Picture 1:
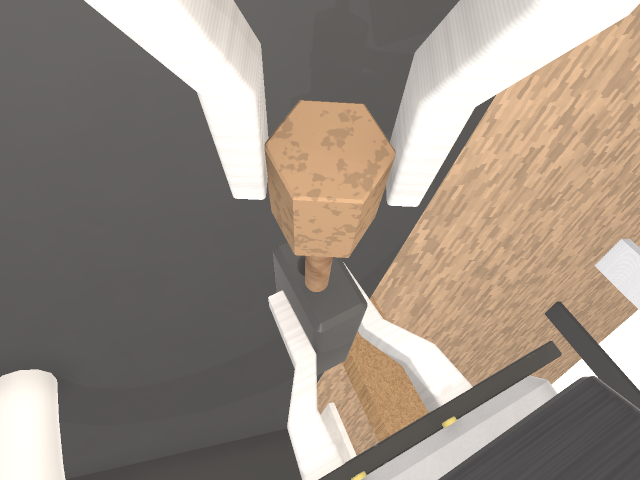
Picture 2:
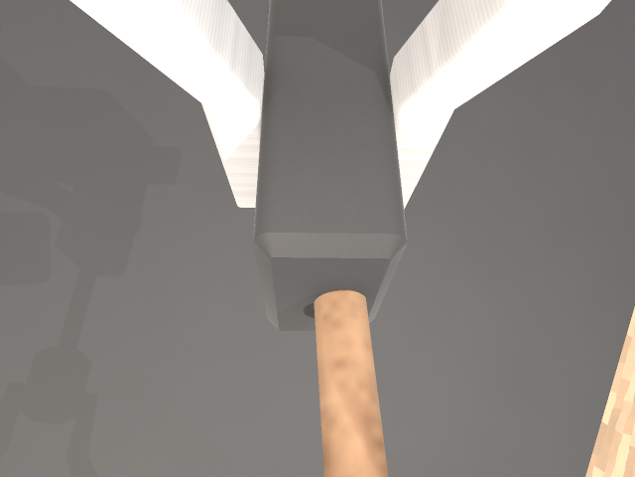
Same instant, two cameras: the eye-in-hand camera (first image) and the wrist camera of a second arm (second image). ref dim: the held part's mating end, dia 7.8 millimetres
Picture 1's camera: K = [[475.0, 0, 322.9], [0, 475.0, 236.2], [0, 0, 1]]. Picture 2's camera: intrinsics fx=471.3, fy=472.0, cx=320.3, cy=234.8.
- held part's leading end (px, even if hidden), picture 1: (316, 280)
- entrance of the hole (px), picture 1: (310, 264)
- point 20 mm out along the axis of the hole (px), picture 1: (312, 237)
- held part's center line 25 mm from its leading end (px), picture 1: (319, 255)
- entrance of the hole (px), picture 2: (330, 310)
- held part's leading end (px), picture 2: (339, 299)
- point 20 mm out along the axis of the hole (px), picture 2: (333, 445)
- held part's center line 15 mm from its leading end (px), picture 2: (349, 403)
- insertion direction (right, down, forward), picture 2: [-0.01, -0.88, 0.48]
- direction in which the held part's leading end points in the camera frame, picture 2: [-0.06, -0.84, 0.54]
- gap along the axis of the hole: 0.5 mm
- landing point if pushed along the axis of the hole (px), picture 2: (339, 296)
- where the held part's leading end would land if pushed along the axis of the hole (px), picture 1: (316, 281)
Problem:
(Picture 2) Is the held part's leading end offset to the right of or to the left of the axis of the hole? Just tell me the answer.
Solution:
right
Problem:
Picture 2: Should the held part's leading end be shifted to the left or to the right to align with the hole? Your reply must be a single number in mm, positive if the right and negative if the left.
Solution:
-1.4
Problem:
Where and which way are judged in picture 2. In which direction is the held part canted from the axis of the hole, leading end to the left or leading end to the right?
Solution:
left
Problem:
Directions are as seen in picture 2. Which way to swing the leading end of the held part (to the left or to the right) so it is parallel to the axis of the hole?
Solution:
right
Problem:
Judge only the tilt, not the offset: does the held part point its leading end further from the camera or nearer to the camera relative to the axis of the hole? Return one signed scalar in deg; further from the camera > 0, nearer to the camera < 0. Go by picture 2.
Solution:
4
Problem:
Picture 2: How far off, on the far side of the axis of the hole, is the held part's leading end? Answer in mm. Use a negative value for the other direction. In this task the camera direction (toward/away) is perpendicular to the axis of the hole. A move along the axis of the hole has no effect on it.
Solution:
-6.2
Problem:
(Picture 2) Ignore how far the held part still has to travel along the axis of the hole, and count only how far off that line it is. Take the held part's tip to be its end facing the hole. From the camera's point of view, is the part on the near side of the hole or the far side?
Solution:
The near side.
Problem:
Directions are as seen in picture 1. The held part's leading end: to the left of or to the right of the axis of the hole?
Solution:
right
